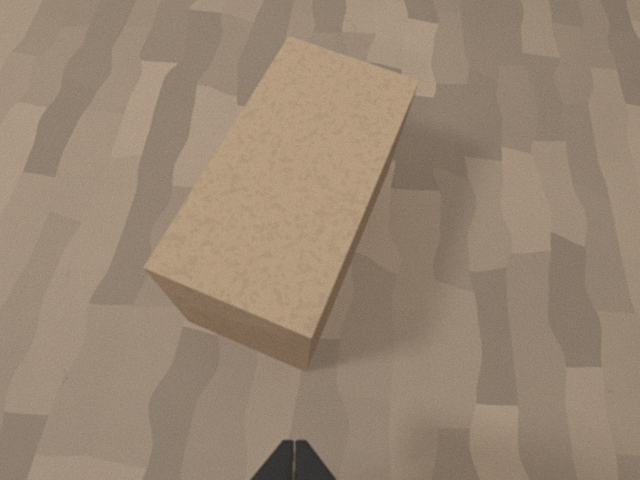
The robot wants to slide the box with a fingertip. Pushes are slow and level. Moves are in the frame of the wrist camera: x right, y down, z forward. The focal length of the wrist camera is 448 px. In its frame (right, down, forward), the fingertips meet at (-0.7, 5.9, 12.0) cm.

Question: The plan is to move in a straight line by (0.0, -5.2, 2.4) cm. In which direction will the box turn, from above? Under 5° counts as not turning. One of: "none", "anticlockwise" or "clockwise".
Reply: none

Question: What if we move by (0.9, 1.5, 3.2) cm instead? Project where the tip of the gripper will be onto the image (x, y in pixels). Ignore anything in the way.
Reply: (325, 459)

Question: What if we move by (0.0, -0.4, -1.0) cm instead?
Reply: (291, 463)

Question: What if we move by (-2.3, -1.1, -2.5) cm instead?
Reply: (176, 467)

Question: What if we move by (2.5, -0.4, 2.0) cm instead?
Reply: (378, 417)
